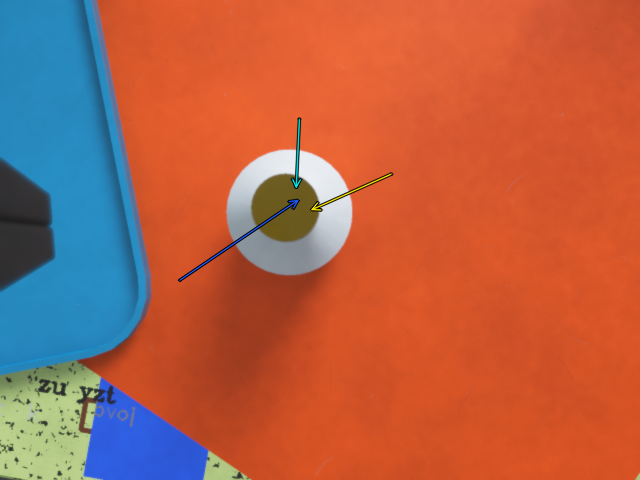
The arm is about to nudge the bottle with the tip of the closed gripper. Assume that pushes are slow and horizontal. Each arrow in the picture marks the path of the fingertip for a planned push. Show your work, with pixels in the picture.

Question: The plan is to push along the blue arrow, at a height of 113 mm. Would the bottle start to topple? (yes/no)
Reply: Center of mass: (292, 216)
Path: (179, 280) to (297, 200)
The push is 113 mm up, and the edge of the base is 29 mm past the center of mass.
Tipping takes table friction over about 0.3, and most tables have more.
Answer: yes
